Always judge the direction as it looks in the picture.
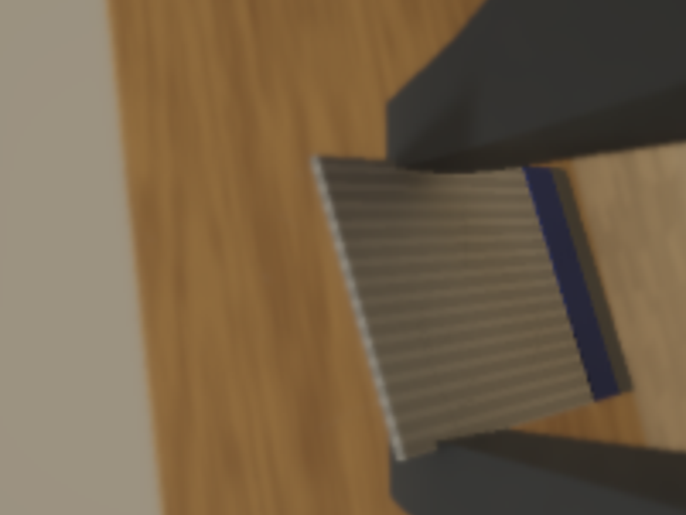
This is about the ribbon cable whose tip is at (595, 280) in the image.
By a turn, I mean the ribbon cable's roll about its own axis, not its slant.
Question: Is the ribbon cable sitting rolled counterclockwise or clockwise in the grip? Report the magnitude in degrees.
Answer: counterclockwise, 16 degrees
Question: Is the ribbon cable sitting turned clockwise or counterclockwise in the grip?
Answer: counterclockwise
